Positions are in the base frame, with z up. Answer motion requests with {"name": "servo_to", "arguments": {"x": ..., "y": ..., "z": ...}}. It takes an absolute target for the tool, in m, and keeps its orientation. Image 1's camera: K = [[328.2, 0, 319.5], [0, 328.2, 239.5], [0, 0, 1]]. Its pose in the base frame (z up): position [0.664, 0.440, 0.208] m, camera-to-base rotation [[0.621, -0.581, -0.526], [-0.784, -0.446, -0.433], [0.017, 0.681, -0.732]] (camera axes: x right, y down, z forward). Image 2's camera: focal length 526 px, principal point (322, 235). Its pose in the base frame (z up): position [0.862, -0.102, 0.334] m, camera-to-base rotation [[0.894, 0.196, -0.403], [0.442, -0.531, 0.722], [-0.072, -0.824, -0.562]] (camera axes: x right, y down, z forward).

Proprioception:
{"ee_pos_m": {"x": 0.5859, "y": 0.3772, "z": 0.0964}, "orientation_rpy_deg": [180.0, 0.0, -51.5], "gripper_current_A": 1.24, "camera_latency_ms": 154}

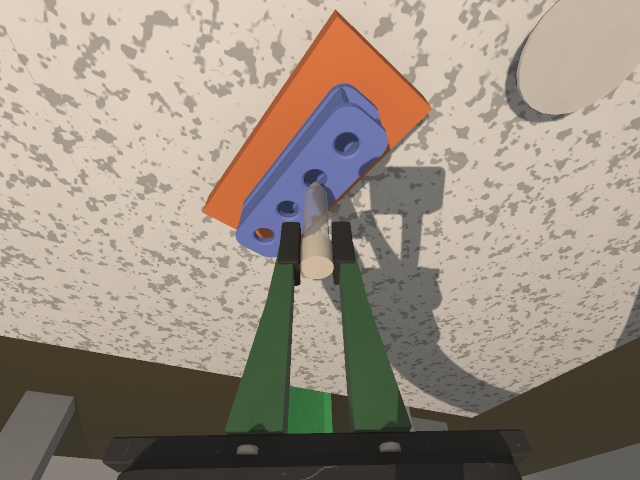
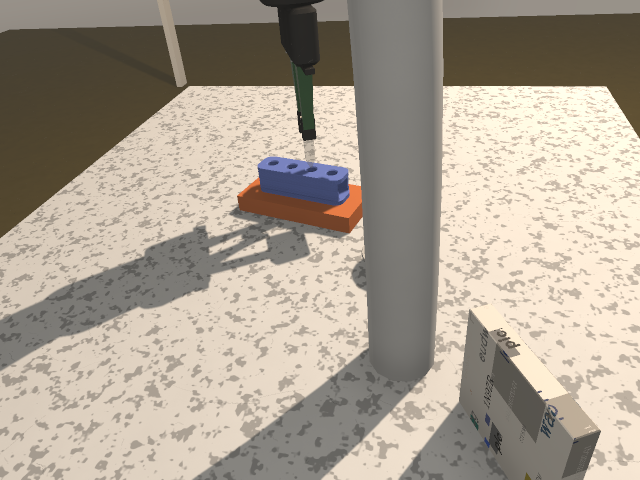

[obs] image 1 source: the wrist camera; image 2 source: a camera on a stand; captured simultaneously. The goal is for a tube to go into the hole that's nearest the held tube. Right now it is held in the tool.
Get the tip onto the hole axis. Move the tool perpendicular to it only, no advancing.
{"name": "servo_to", "arguments": {"x": 0.5858, "y": 0.3774, "z": 0.0964}}

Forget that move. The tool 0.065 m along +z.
{"name": "servo_to", "arguments": {"x": 0.5859, "y": 0.3772, "z": 0.1614}}

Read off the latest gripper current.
1.24 A
